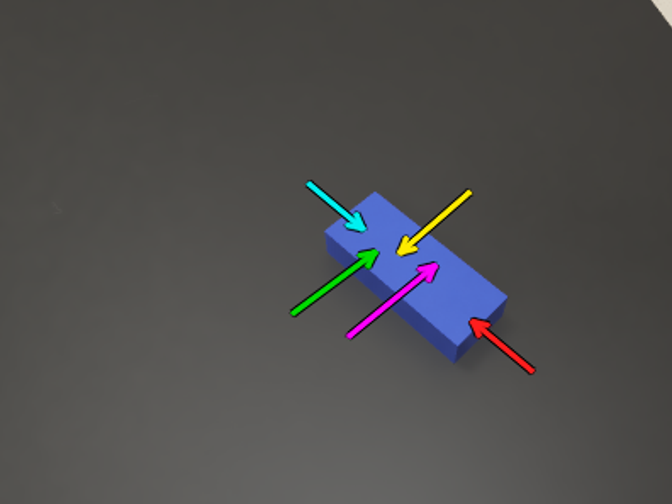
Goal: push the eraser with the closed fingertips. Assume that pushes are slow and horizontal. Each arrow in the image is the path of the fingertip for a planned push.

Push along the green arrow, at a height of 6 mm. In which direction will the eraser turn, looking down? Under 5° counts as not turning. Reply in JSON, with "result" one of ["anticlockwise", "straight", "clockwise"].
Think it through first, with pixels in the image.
The push goes from (293, 313) to (374, 252).
In the image, it goes mostly right.
The center of mass is at (412, 273).
The push's line passes above the center of mass.
Pushing right, above the center of mass, turns it clockwise.
Answer: {"result": "clockwise"}
